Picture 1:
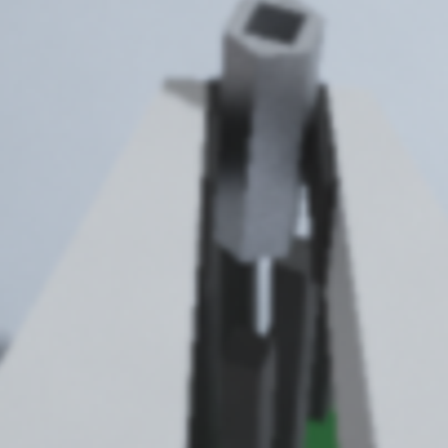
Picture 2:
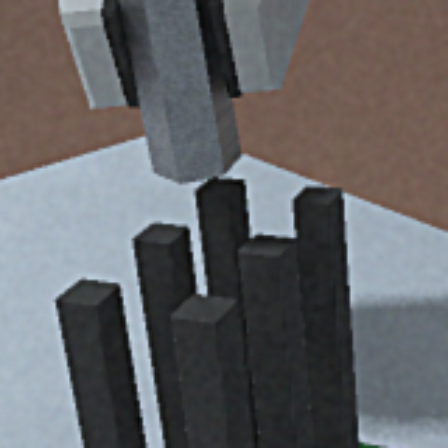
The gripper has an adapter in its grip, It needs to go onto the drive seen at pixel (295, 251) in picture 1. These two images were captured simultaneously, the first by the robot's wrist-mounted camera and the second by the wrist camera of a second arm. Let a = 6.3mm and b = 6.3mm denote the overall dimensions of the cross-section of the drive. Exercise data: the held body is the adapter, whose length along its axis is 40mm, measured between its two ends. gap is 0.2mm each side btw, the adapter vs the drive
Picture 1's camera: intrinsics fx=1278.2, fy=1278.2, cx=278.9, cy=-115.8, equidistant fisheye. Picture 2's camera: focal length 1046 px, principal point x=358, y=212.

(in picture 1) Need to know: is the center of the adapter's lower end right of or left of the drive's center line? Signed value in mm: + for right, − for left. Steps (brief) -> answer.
Leading end at x=255, y=230, drive at x=295, y=251
Gap along the axis ≈ 9.0 mm
Pushed straight on, it lands at x=254, y=267
Its miss has a component of 40.5 px left
Scale that way ≈ 6.66 px/mm
Offset = 40.5 / 6.66 = 6.1 mm
Answer: -6.1
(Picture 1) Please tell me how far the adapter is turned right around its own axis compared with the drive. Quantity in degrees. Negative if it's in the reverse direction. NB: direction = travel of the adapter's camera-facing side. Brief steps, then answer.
Across its leading end, its midline runs from x=218, y=220 to x=292, y=241
Matched to the drive, that would run from x=219, y=218 to x=292, y=243
So it's rolled about 4° right
Answer: 4
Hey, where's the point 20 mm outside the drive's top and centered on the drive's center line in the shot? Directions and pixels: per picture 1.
x=301, y=166
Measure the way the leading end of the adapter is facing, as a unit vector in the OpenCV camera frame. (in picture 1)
[-0.07, 0.83, 0.56]
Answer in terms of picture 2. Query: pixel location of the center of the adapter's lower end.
x=198, y=165
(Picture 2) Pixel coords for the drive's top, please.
x=160, y=233
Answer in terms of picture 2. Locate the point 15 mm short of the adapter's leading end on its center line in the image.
x=180, y=68
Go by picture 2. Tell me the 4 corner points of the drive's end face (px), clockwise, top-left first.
x=130, y=239, x=153, y=222, x=190, y=226, x=169, y=244
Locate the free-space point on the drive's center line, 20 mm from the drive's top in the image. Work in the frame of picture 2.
x=142, y=102
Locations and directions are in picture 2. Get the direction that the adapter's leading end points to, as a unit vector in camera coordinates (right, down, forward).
[0.10, 0.89, 0.45]
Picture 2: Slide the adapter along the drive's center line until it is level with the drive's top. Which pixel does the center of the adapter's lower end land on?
x=205, y=222
